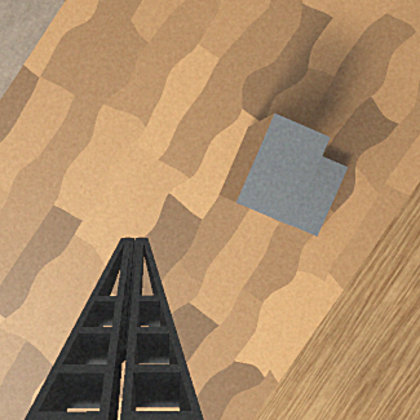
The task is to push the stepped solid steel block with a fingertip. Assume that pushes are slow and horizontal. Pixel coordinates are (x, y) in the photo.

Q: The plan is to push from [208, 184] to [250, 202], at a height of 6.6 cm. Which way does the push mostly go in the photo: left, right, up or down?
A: right

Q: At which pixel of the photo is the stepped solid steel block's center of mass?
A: [272, 173]

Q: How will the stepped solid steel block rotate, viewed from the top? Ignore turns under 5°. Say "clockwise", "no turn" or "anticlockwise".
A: anticlockwise
